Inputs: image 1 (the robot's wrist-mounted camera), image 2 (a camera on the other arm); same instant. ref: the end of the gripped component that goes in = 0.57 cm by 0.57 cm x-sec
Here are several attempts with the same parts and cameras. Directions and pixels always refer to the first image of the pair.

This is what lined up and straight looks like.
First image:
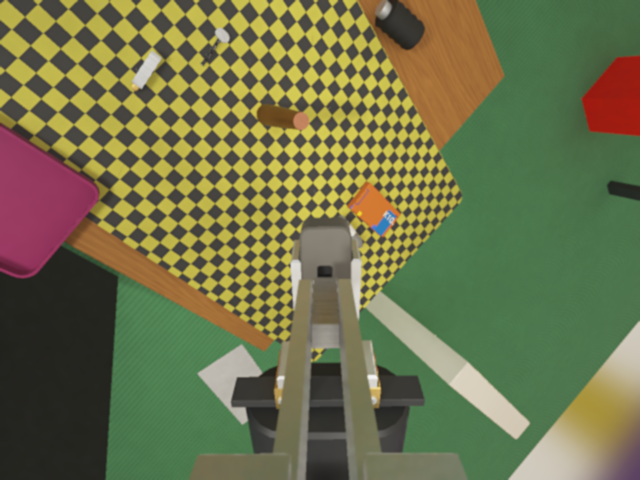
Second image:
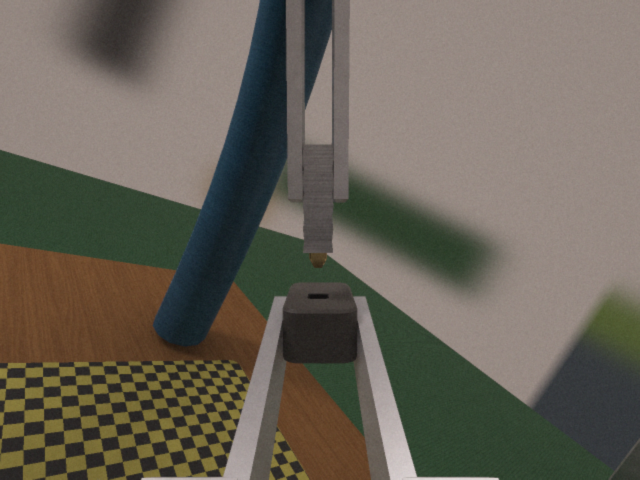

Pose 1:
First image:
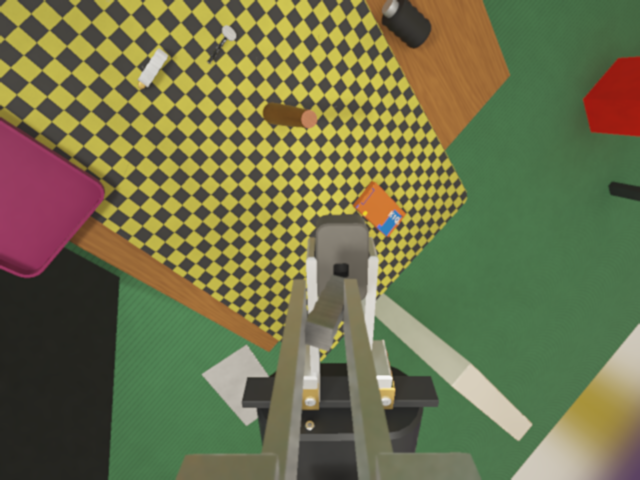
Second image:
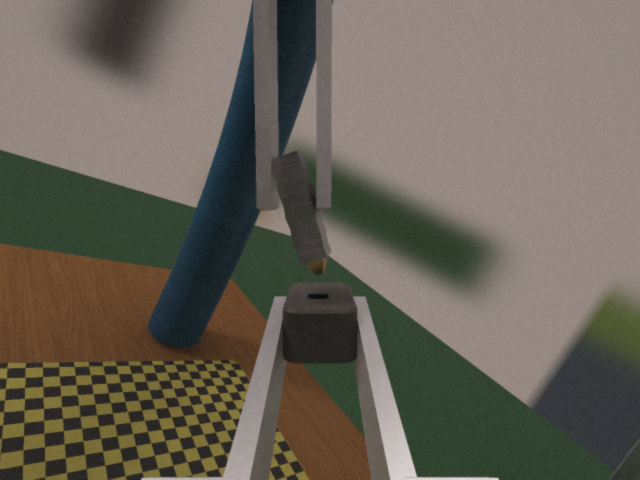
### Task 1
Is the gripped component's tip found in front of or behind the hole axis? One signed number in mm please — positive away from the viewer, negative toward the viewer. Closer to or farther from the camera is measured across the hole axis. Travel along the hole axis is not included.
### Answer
2
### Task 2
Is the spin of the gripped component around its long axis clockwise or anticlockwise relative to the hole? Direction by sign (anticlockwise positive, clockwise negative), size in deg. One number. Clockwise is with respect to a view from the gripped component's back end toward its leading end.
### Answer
-10
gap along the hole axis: 8 mm
